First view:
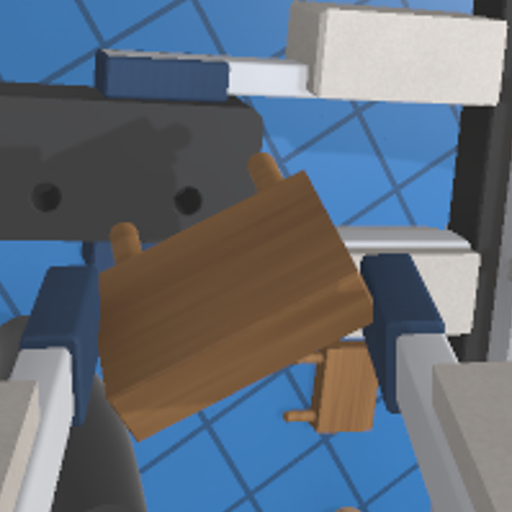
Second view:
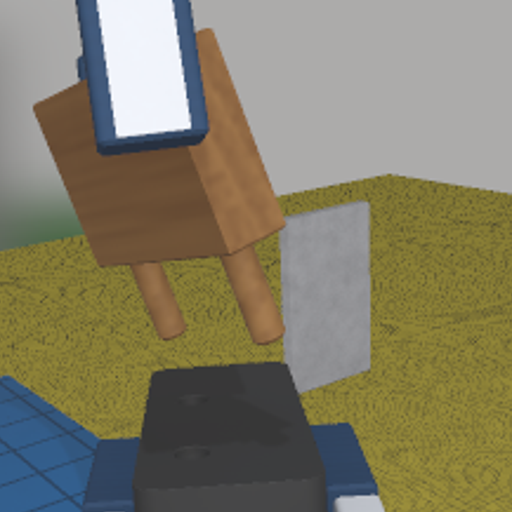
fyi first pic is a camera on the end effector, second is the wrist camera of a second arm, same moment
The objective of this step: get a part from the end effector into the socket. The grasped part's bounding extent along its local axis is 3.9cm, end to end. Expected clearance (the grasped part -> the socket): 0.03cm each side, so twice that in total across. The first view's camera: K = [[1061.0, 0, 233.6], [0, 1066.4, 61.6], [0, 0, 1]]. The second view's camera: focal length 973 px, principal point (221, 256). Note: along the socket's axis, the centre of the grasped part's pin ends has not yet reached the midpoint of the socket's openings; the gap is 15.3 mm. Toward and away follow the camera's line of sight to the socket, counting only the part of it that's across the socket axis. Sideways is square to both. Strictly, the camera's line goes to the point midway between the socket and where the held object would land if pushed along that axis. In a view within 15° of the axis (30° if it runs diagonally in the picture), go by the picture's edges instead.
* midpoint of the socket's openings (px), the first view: (117, 199)
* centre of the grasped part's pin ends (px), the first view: (191, 197)
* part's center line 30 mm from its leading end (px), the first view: (231, 314)
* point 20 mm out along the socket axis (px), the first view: (133, 233)
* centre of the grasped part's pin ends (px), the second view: (218, 337)
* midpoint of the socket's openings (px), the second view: (192, 423)
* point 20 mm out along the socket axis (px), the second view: (182, 294)
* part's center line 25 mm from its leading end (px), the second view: (152, 169)
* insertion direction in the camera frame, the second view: [0.06, 0.99, 0.15]
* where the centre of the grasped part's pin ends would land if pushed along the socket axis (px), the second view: (225, 443)
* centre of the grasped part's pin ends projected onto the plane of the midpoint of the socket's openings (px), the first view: (174, 174)
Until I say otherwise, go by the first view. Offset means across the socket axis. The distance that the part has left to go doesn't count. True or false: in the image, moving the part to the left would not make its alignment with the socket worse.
True
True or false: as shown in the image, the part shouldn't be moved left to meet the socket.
False
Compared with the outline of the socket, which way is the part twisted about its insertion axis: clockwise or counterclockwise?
It's twisted counterclockwise.
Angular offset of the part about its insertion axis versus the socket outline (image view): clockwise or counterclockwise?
counterclockwise
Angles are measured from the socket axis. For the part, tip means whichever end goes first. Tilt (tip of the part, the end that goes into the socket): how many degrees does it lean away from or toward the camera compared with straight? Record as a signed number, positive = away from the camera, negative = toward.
-15°
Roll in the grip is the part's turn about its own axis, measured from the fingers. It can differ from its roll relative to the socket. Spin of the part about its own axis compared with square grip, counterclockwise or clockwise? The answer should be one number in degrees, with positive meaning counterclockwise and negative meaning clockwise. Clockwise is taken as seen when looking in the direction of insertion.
23
